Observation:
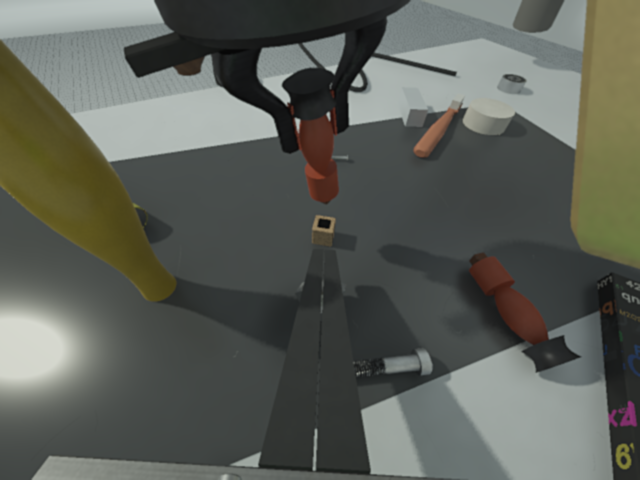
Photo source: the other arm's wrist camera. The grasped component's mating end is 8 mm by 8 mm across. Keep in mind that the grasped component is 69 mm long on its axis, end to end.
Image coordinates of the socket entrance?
x=324, y=223

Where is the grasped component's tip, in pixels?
x=325, y=198

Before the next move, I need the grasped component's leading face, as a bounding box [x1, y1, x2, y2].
[316, 192, 334, 205]

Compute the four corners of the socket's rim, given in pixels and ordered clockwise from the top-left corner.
x=319, y=218, x=331, y=219, x=329, y=229, x=316, y=227

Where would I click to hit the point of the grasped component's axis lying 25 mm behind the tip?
x=320, y=166

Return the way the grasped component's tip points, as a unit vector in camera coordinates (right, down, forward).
[0.12, 0.58, 0.81]

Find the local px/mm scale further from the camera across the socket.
1.1

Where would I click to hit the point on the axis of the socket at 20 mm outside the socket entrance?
x=325, y=202

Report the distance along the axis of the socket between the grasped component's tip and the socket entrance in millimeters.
23.8 mm

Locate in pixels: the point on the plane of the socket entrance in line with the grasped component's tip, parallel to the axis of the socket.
x=323, y=224

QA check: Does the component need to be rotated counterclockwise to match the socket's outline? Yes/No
Yes

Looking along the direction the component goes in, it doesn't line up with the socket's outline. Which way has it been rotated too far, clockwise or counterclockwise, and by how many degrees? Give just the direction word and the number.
clockwise 28

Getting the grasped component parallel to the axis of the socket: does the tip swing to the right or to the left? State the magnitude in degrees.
9° left

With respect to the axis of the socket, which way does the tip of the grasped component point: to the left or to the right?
Right

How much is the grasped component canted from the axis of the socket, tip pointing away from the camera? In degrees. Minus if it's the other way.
4

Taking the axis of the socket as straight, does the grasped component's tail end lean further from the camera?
No

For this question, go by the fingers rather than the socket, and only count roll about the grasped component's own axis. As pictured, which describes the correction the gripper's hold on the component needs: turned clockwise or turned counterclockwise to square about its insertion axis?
It needs to be turned clockwise.

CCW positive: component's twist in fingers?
+24°
